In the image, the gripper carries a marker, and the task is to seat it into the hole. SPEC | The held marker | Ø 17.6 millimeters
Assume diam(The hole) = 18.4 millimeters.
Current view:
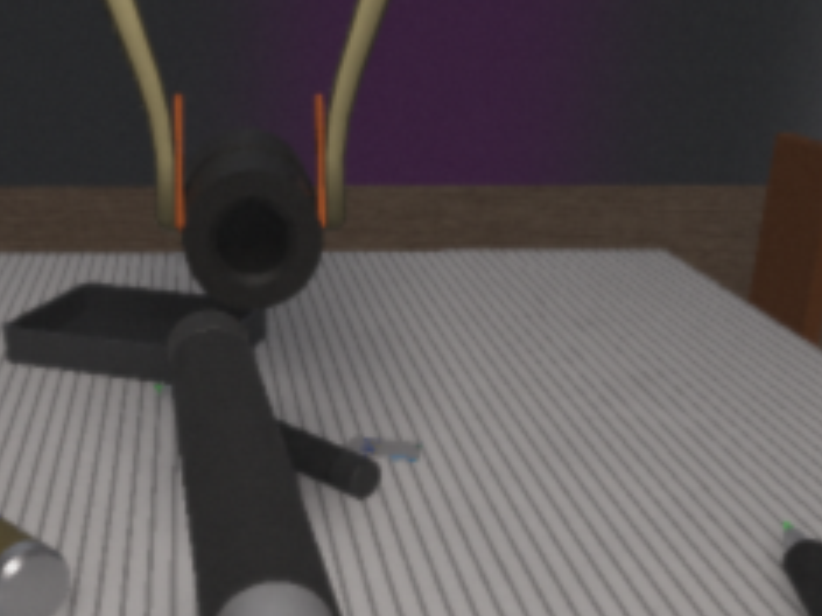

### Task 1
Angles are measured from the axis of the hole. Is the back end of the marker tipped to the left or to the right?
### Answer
right
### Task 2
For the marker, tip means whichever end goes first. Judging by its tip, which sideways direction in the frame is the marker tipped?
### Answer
Left
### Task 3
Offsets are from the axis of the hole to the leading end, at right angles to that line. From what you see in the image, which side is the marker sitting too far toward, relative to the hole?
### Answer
The left
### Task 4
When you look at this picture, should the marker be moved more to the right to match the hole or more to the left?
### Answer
right
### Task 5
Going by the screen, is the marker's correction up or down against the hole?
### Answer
The correction is up on the screen.
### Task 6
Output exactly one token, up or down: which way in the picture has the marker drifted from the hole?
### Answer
down
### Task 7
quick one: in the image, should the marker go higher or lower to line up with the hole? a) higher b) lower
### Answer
a
